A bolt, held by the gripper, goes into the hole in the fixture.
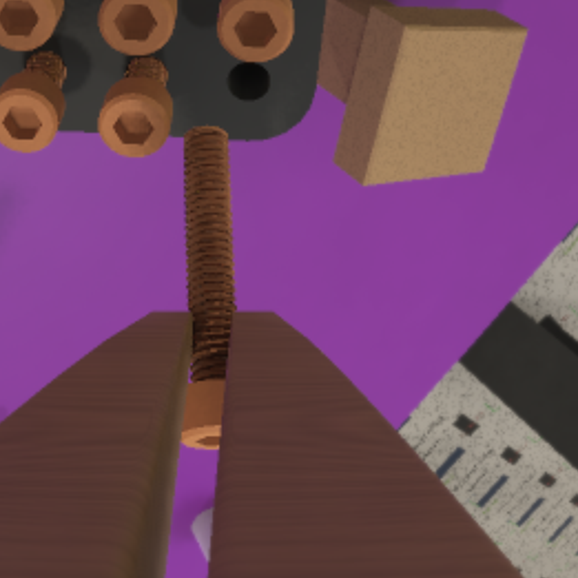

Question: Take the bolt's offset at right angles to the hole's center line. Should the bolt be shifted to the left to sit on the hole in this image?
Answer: No

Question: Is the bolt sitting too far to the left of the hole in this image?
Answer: Yes

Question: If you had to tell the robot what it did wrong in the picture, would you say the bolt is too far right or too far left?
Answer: I'd say it's too far left.

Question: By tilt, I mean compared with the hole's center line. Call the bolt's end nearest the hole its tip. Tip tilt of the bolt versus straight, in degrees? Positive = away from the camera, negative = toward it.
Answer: -31°

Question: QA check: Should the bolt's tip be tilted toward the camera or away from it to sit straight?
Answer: The tip should be tilted 31° away from the camera.

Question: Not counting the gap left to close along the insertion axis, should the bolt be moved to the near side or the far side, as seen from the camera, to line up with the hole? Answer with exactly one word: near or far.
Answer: near

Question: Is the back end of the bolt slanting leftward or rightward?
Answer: It slants rightward.
